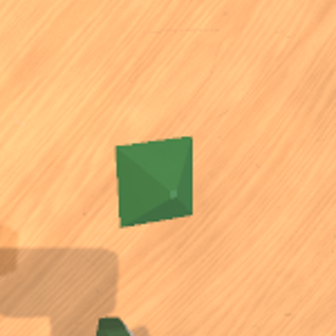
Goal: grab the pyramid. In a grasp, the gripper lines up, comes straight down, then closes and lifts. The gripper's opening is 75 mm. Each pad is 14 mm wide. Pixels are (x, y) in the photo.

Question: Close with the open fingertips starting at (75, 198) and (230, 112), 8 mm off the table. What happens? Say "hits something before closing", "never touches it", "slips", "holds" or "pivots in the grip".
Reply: slips
